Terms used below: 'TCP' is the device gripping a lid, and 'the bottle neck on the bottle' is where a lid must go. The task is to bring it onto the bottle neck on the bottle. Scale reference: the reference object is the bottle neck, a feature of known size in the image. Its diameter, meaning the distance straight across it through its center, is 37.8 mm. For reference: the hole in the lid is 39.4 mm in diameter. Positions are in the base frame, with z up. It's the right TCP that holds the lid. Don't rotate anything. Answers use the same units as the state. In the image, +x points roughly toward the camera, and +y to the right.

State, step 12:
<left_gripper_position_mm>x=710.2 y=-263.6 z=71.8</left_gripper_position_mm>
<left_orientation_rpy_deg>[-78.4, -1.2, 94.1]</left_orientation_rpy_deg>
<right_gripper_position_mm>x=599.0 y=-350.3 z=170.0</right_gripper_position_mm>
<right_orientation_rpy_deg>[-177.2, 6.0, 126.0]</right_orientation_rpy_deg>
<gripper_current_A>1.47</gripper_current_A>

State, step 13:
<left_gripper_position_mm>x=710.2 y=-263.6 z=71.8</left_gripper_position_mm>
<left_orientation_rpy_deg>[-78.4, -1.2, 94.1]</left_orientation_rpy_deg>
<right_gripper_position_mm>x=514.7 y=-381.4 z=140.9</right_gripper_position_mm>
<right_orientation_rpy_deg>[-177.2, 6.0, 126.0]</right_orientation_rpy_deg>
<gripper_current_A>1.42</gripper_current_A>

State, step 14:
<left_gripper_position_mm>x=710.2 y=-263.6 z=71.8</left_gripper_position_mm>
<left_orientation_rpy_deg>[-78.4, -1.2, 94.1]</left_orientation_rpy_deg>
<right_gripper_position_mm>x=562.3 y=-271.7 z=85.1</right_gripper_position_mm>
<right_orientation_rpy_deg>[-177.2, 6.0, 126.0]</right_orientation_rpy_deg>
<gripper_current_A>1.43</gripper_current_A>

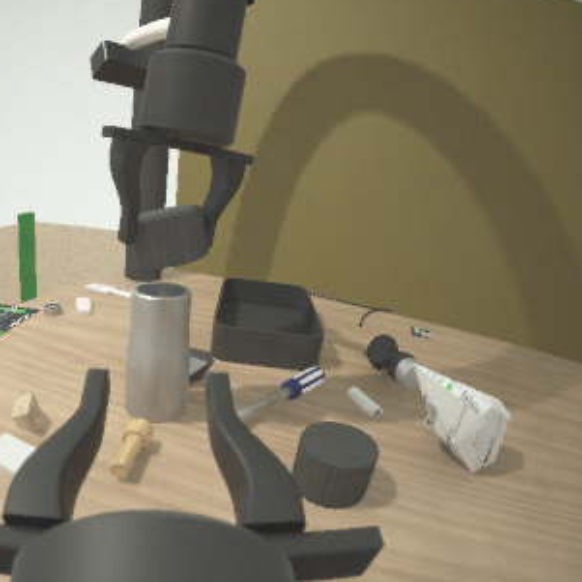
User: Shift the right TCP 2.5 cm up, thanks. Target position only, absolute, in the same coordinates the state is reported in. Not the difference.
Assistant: x=562.3 y=-271.7 z=110.1
